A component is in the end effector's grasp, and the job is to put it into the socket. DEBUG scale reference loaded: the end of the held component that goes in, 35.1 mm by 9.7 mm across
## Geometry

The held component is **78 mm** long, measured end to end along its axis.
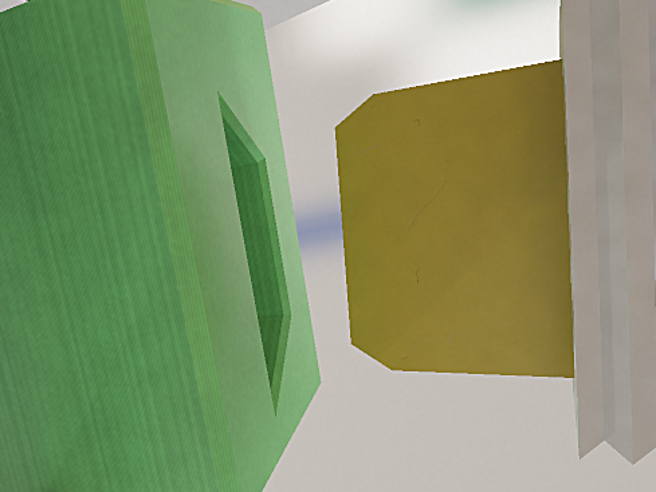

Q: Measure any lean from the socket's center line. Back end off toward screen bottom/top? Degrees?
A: Toward screen bottom, 2.6°
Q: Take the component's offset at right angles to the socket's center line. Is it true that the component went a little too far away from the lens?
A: Yes
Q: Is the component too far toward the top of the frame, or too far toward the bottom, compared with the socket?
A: Too far toward the top
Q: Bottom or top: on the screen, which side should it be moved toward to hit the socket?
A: bottom
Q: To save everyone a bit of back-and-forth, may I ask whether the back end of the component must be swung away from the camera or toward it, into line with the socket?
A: Away
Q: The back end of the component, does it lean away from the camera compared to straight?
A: No
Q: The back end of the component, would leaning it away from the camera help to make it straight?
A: Yes
